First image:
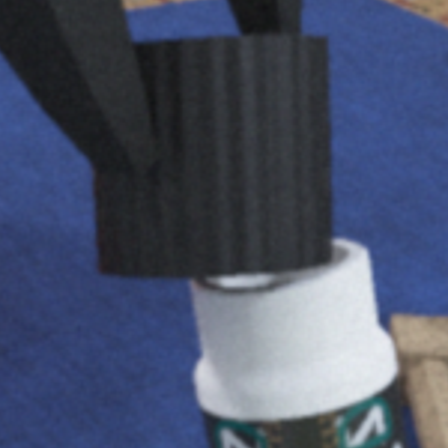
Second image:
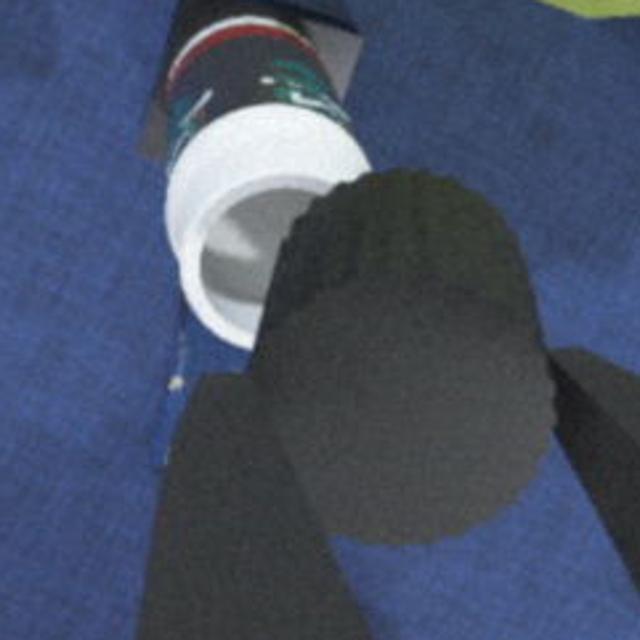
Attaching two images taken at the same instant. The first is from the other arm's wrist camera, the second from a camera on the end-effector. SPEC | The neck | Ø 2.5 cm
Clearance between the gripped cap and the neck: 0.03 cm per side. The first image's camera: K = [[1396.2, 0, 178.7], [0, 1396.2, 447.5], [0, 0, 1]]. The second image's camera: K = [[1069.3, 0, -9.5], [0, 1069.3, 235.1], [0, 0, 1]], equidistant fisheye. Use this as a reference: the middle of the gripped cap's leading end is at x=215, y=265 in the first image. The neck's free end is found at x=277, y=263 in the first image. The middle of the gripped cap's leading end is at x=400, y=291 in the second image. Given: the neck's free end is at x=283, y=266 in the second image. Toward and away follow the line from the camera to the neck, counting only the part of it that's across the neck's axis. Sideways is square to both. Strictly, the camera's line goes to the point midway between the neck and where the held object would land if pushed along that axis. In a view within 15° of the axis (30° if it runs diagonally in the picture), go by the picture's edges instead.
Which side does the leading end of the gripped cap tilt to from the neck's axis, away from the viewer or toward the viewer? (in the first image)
toward

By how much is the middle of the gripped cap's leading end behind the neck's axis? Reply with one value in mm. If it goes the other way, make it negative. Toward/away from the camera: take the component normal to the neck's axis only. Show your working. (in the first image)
The first image: leading end at x=215, y=265, neck at x=277, y=263
The second image: leading end at x=400, y=291, neck at x=283, y=266
Let g be the gap along the axis, d the offset away from the first image's camera, and s the offset to the right in the first image
s ≈ -8.3 mm
In the first image it looks 1.2 mm out along the axis: 0.97 g + 0.25 d + 0.01 s = 1.2
In the second image it looks 13.2 mm across the axis (right is positive): -0.95 d - 0.32 s = 13.2
Solving: g = 4.2 mm, d = -11.1 mm
So: -11.1

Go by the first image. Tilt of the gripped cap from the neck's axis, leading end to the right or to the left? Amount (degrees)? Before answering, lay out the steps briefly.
Leading end at x=215, y=265
20 mm back along its center line: x=209, y=109
If it were straight, that would be at x=188, y=113
The difference has a component of 21.0 px to the right
At about 7.86 px/mm, that's 21.0 / 7.86 = 2.7 mm
Its back end leans asin(2.7 / 20) = 8° that way, so its leading end points to the left
So: 8° left
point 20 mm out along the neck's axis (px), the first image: x=254, y=120
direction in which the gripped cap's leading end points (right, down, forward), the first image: [0.05, 0.97, 0.23]
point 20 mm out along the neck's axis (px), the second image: x=299, y=355
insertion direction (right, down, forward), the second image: [0.15, -0.44, 0.89]
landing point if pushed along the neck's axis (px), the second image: x=394, y=275
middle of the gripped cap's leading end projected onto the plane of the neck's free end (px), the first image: x=220, y=295
